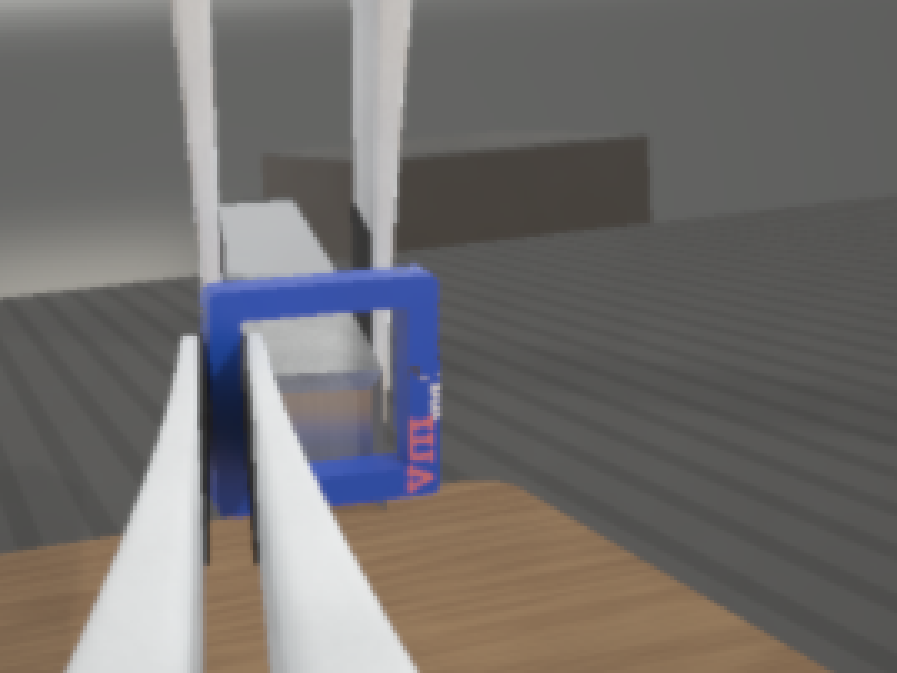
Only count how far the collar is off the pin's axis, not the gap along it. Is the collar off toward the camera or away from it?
toward
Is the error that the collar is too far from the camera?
No
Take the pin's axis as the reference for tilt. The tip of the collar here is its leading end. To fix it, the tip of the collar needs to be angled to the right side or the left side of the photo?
It needs to be angled to the right side.
